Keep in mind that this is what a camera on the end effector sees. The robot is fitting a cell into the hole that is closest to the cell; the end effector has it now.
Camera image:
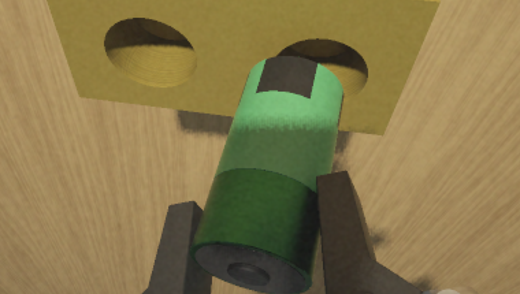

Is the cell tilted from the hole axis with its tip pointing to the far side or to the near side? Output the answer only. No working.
near side

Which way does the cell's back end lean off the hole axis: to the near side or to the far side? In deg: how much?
far side, 2 degrees

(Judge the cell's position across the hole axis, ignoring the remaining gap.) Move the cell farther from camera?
Yes

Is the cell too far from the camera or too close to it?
Too close to the camera, by 1.7 mm.

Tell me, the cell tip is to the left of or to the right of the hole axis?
left

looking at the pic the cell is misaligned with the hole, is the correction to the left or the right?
to the right

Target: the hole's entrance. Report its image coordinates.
[318, 75]

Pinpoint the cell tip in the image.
[294, 89]

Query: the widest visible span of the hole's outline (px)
98 px

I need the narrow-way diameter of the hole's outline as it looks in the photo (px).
68 px

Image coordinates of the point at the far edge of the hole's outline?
[315, 106]

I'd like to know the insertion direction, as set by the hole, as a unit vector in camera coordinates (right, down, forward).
[0.14, -0.76, 0.64]

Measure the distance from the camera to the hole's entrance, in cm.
13.7 cm

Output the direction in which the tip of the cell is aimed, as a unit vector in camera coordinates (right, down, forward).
[0.25, -0.77, 0.59]

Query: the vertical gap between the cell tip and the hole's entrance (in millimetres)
7.6 mm

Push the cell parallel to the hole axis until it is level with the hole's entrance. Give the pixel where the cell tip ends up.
[296, 69]

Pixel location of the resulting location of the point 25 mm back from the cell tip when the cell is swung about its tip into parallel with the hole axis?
[287, 168]
